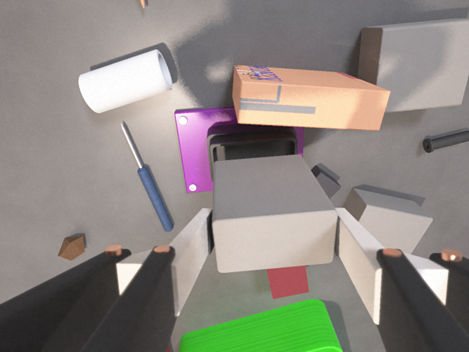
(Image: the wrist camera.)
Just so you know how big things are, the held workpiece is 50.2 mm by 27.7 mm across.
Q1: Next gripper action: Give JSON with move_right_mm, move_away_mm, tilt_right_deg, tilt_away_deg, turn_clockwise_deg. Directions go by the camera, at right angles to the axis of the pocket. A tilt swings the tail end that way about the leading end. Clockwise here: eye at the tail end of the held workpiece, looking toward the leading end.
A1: {"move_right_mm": 0.1, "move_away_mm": -0.3, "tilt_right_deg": 0, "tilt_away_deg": 0, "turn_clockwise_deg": 0}
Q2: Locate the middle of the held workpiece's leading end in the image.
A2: (258, 179)
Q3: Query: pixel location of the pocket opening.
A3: (254, 164)
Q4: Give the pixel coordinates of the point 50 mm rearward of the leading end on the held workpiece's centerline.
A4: (272, 232)
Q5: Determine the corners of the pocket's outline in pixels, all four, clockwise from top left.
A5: (212, 146), (294, 140), (293, 181), (216, 187)
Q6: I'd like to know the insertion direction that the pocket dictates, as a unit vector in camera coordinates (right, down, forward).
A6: [-0.06, -0.44, 0.89]
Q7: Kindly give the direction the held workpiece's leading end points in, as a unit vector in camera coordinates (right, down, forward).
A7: [-0.06, -0.44, 0.89]
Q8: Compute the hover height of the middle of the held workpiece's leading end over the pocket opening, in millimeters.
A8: 19 mm
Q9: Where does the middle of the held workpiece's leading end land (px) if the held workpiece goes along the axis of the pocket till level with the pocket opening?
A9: (254, 165)
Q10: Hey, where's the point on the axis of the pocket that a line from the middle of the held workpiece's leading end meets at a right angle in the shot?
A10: (258, 178)
